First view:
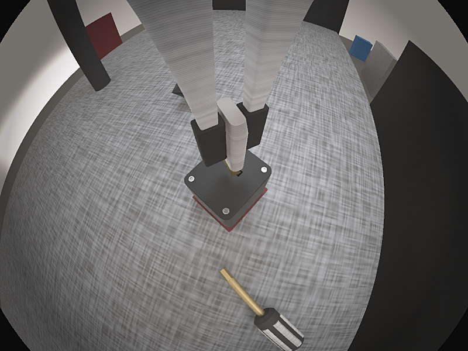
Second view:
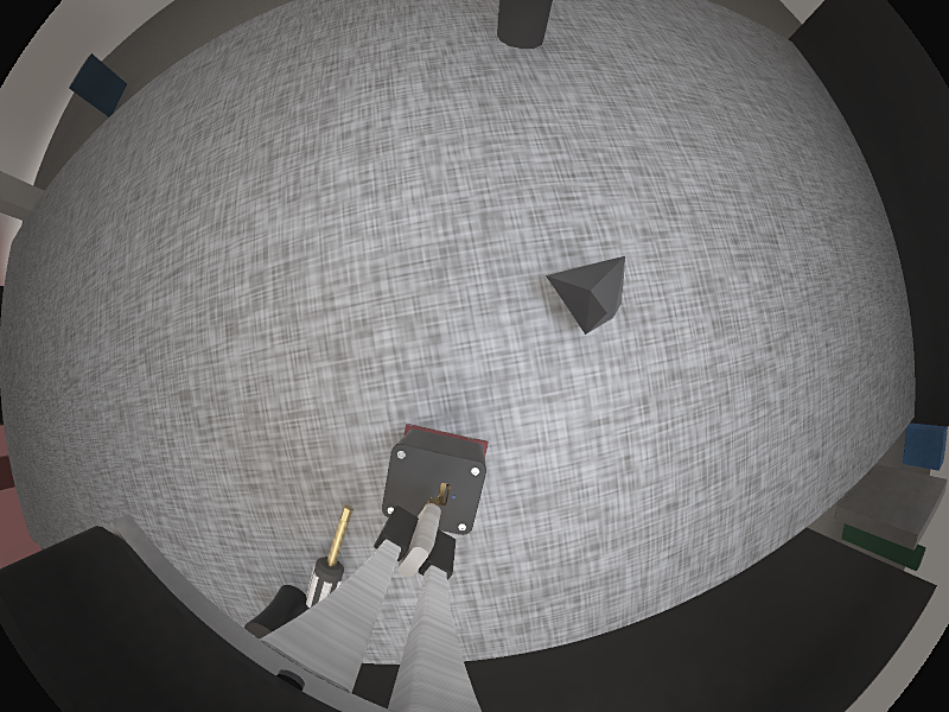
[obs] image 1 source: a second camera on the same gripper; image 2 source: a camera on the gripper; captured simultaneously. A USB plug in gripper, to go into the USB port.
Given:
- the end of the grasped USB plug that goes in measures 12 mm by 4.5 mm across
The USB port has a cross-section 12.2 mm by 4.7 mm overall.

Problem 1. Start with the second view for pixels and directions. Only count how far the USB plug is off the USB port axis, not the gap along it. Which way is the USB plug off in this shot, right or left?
It's off to the left.

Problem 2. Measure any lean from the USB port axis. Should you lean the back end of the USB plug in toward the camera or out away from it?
toward

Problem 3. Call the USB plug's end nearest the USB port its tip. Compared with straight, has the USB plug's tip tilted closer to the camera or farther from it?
Closer to the camera.

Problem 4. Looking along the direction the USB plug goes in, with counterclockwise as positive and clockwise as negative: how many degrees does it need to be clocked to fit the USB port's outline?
20.7°

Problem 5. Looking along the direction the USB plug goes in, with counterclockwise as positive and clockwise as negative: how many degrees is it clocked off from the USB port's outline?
-20.7°

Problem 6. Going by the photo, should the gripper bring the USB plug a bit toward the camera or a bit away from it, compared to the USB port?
A bit toward the camera, 2.9 mm.

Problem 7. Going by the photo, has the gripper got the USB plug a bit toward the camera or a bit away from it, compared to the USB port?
A bit away from the camera, 2.9 mm.

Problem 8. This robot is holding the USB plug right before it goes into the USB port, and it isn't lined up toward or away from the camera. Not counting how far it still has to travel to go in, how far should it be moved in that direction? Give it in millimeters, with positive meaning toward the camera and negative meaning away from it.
+2.9 mm
